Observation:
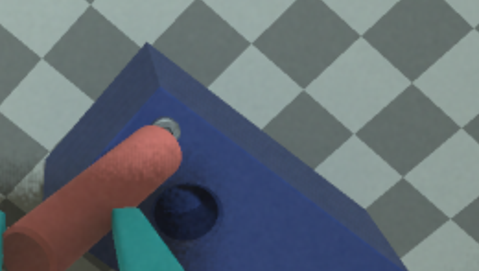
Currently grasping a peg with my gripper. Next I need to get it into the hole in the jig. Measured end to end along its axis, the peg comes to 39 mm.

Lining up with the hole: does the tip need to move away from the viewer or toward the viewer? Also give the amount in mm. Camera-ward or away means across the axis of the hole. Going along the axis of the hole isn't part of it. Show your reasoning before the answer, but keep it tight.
Tip at (157, 149), hole at (186, 215)
Gap along the axis ≈ 3.3 mm
Pushed straight in, it lands at (155, 141)
Its miss has a component of 78.8 px toward the viewer
Scale that way ≈ 5.23 px/mm
Offset = 78.8 / 5.23 = 15.1 mm
So: Away, 15.1 mm
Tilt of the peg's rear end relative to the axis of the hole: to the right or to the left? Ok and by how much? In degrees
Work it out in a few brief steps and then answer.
Tip at (157, 149)
30 mm back along its center line: (60, 229)
If it were straight, that would be at (180, 242)
The difference has a component of 114.0 px to the left
At about 7.42 px/mm, that's 114.0 / 7.42 = 15.4 mm
Its rear end leans asin(15.4 / 30) = 31° that way, so its tip points to the right
So: Left, 31 degrees
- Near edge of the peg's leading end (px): (153, 127)
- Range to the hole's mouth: 14.8 cm
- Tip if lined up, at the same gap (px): (189, 224)
